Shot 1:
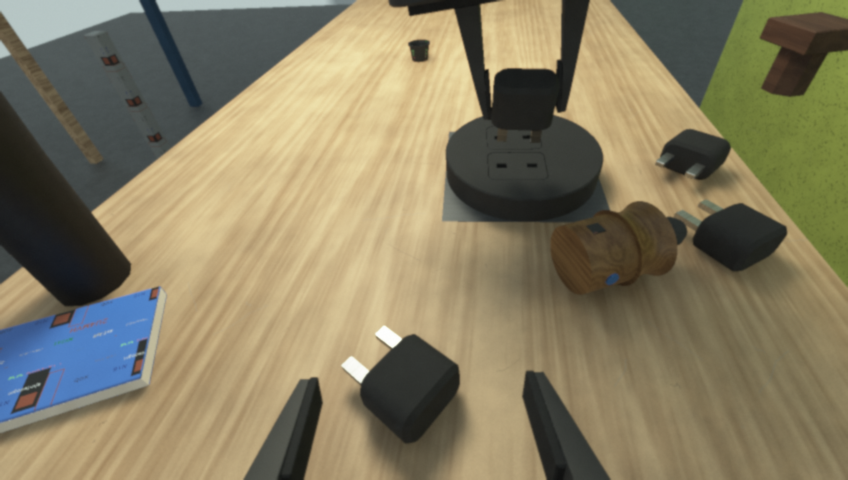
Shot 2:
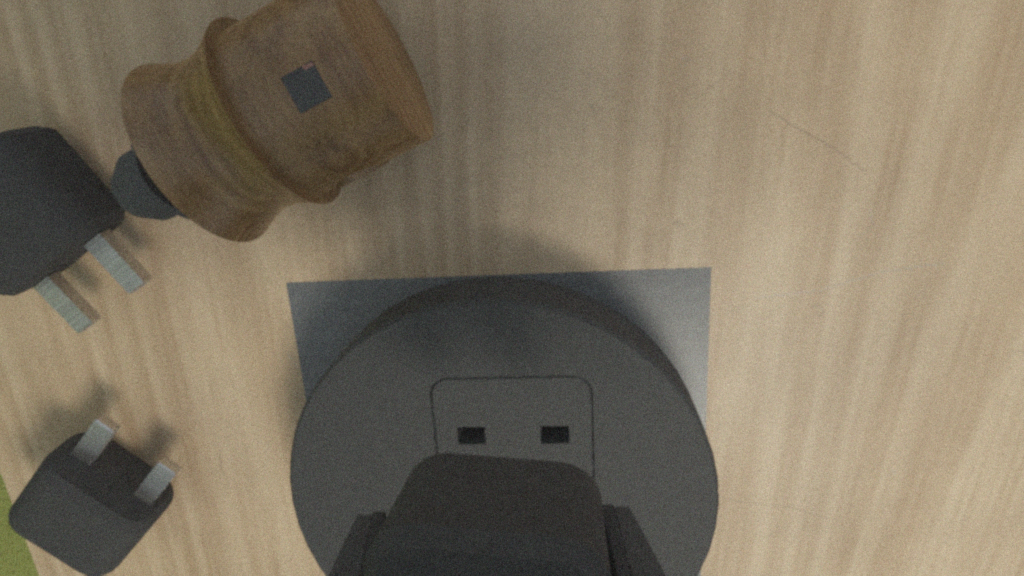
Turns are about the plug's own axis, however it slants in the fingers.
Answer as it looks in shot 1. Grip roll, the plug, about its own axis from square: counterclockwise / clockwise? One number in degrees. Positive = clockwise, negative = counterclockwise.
3
